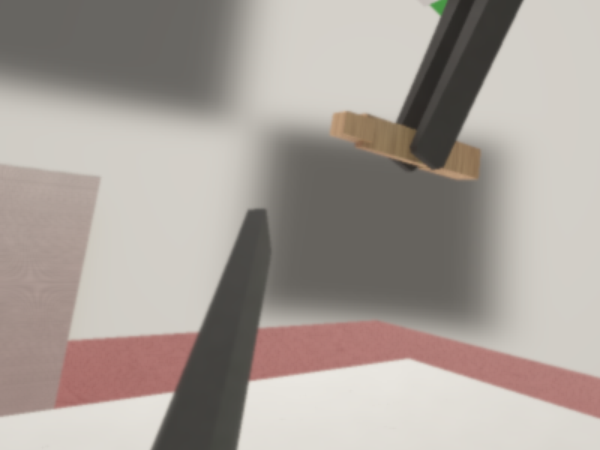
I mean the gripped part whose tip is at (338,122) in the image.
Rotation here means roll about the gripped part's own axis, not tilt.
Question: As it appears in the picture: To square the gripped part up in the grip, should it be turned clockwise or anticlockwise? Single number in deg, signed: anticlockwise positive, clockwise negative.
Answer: +0.6
